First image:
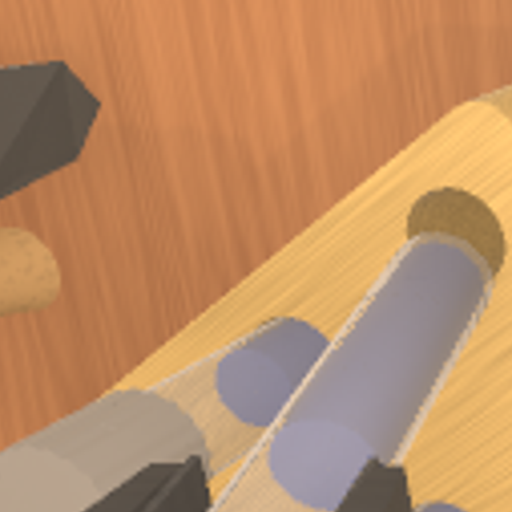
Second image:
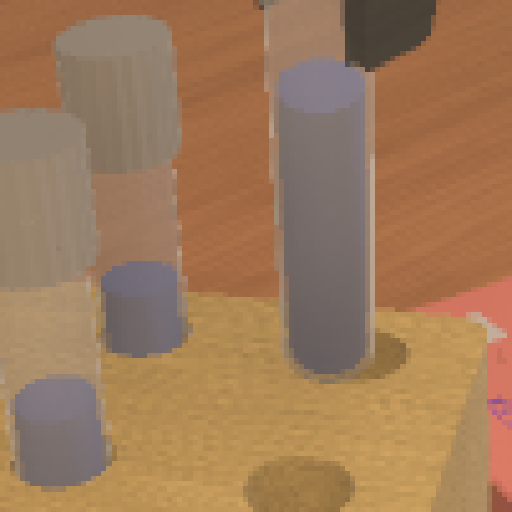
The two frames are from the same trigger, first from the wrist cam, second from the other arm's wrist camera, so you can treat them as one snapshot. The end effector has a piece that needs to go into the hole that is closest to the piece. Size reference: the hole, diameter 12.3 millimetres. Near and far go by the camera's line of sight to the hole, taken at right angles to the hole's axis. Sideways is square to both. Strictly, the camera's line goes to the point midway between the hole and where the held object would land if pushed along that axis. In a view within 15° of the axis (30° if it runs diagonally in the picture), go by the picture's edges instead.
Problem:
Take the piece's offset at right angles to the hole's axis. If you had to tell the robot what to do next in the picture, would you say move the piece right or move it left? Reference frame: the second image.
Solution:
I'd say move it right.

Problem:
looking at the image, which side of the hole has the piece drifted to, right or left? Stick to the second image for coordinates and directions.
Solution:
left

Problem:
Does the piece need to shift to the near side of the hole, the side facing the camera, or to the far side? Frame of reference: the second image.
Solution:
far

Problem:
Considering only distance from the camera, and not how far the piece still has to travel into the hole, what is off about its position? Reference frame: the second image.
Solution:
It is too close to the camera

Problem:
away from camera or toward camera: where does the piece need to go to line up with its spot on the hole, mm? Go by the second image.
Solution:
away from camera, 2 mm

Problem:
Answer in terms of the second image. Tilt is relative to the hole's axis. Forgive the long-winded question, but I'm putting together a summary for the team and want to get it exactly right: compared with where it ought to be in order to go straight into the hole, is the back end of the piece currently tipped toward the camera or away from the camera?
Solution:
Toward

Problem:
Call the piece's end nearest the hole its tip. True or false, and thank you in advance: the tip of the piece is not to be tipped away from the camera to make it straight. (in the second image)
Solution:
True
